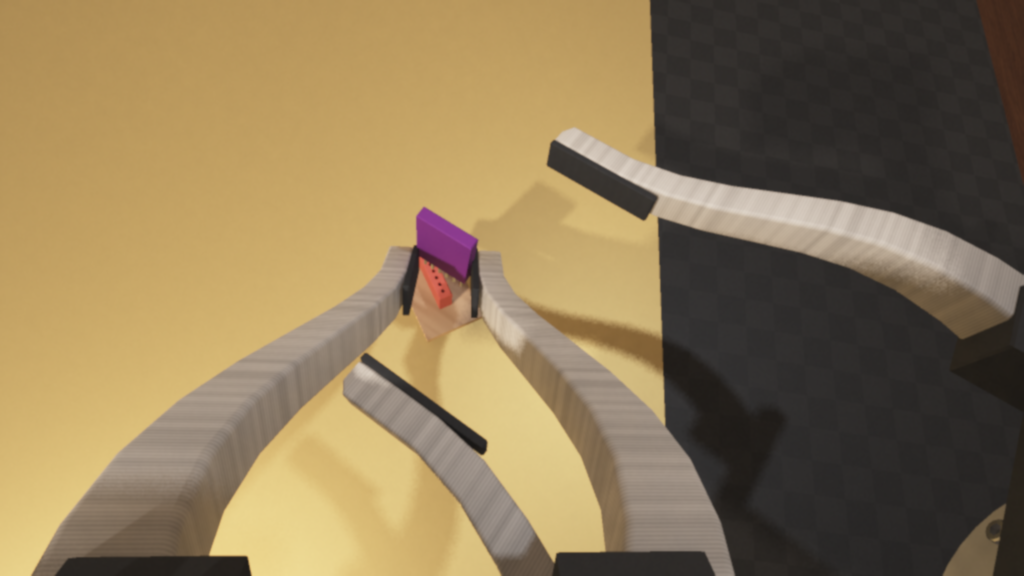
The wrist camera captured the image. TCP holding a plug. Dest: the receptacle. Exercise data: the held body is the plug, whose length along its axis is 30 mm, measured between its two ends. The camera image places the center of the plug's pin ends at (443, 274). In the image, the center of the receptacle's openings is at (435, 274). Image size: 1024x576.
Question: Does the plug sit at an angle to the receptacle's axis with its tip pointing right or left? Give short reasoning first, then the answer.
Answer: Tip at (443, 274)
30 mm back along its center line: (447, 227)
If it were straight, that would be at (443, 231)
The difference has a component of 4.1 px right
At about 4.06 px/mm, that's 4.1 / 4.06 = 1.0 mm
Its top leans asin(1.0 / 30) = 2° that way, so its tip points left
Final answer: Left
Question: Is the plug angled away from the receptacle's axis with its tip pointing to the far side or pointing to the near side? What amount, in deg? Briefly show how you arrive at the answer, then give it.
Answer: Tip at (443, 274)
30 mm back along its center line: (447, 227)
If it were straight, that would be at (443, 231)
The difference has a component of 4.1 px to the far side
At about 3.65 px/mm, that's 4.1 / 3.65 = 1.1 mm
Its top leans asin(1.1 / 30) = 2° that way, so its tip points to the near side
Final answer: 2° to the near side
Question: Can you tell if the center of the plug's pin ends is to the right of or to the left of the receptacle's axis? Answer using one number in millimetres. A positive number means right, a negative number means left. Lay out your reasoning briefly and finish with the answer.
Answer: Tip at (443, 274), receptacle at (435, 274)
Gap along the axis ≈ 13.6 mm
Pushed straight in, it lands at (443, 288)
Its miss has a component of 7.6 px right
Scale that way ≈ 3.06 px/mm
Offset = 7.6 / 3.06 = 2.5 mm
Final answer: 2.5
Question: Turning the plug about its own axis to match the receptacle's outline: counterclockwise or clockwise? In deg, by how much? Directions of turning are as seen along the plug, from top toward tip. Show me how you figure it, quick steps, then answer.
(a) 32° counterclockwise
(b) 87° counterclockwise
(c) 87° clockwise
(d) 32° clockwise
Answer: Across its tip, its midline runs from (424, 262) to (461, 285)
Matched to the receptacle, that would run from (434, 255) to (452, 293)
So it's rolled about 32° counterclockwise
Final answer: d
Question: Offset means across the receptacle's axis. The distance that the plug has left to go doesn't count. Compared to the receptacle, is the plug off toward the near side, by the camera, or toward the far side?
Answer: Toward the near side, 5.2 mm.
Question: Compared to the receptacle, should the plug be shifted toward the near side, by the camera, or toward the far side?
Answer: Toward the far side, 5.2 mm.
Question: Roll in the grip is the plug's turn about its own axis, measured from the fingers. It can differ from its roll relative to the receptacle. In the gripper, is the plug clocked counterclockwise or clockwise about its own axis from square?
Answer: Clockwise
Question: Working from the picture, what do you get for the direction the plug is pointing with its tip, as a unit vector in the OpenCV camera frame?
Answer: [-0.16, 0.36, 0.92]
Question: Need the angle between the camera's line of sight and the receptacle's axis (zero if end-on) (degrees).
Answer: 21
